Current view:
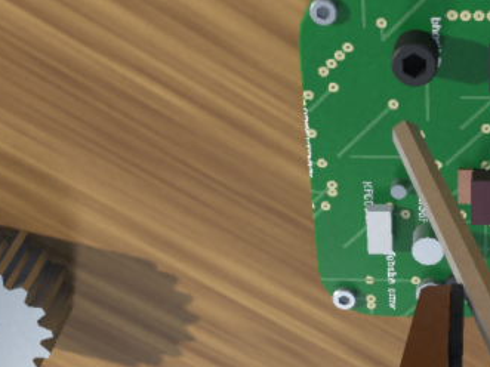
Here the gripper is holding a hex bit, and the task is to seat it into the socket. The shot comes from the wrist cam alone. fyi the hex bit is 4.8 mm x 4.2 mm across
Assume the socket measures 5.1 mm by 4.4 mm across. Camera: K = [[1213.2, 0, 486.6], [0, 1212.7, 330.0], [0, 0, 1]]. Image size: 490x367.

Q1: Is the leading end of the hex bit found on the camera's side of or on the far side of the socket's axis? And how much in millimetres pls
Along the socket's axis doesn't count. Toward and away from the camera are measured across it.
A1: Camera's side, 0.2 mm
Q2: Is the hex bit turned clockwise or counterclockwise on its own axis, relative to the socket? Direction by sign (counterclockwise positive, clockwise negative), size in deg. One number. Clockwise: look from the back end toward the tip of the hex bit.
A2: 1
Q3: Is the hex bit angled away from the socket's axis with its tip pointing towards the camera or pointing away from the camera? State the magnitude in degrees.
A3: Away, 3 degrees
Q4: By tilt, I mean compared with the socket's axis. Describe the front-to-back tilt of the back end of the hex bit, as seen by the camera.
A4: Leaning toward the camera
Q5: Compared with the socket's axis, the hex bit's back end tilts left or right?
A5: Right
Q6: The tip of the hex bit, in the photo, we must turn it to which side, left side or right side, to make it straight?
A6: right
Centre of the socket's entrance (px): [414, 65]
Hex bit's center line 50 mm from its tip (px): [481, 292]
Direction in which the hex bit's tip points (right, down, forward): [-0.26, -0.56, 0.78]
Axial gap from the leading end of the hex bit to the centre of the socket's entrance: 27.2 mm
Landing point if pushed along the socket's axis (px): [414, 65]
